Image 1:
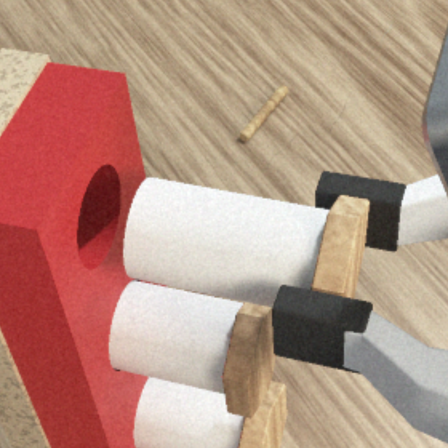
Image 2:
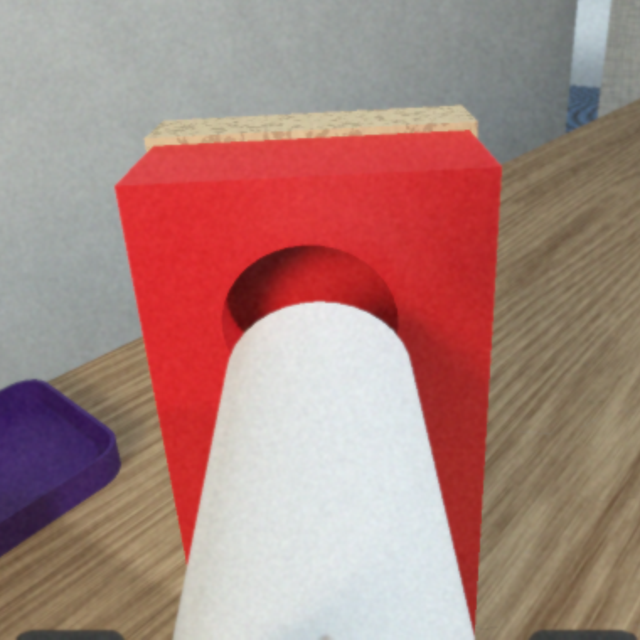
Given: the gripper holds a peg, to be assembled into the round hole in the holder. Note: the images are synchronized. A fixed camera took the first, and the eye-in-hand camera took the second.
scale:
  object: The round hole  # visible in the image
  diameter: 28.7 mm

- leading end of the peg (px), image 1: [142, 227]
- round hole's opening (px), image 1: [100, 217]
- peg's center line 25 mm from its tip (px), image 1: [231, 245]
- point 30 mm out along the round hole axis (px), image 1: [205, 237]
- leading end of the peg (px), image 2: [319, 382]
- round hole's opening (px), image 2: [310, 325]
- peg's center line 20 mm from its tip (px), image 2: [321, 487]
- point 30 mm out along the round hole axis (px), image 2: [304, 457]
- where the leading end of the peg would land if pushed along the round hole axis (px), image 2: [320, 341]
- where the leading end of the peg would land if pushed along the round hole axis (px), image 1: [104, 220]
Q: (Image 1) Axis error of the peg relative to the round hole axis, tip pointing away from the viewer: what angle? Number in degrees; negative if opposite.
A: -2.2
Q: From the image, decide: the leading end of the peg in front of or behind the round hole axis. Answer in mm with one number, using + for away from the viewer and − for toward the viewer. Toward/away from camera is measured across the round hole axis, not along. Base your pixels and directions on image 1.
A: +3.3
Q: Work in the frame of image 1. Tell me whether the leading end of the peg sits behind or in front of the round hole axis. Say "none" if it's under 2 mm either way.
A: behind
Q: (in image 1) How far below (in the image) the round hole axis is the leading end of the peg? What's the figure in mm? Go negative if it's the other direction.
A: +0.8
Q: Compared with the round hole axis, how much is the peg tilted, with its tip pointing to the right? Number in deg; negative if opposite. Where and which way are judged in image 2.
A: -1.2
